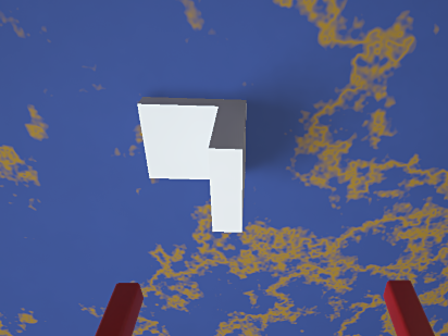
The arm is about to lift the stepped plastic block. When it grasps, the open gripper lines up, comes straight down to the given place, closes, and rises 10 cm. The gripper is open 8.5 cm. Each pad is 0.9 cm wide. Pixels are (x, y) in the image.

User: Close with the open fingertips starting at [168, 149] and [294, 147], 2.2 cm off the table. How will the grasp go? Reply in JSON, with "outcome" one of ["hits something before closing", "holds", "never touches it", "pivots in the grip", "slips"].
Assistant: {"outcome": "holds"}
